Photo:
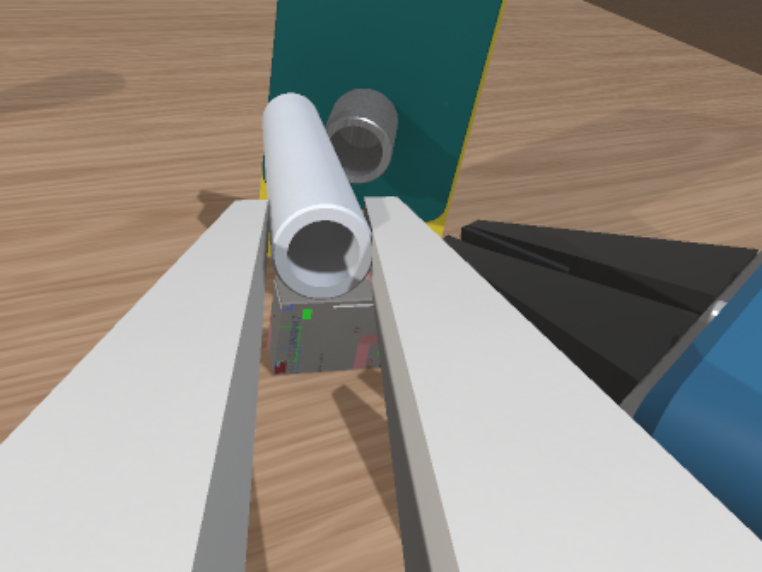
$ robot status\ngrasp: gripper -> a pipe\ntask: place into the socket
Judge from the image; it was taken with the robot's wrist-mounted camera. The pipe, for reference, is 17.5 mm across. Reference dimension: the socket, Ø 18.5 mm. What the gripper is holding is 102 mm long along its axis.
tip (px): (290, 121)
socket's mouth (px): (354, 151)
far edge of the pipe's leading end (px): (281, 147)
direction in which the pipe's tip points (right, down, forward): [-0.08, -0.35, 0.93]
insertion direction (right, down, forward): [0.19, -0.52, 0.83]
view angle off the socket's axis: 27°
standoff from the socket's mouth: 11.1 mm
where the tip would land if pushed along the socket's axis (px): (297, 107)
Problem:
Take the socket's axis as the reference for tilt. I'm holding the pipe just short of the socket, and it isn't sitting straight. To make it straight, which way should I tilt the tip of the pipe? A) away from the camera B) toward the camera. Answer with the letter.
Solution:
B
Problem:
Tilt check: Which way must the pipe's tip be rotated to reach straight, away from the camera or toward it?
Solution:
The tip must be rotated 16° toward the camera.
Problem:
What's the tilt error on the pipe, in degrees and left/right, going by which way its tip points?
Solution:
11° left
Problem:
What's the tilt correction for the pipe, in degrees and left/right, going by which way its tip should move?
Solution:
11° right
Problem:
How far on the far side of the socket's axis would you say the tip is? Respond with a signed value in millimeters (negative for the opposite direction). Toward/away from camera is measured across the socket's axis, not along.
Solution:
-6.7
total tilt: 19°
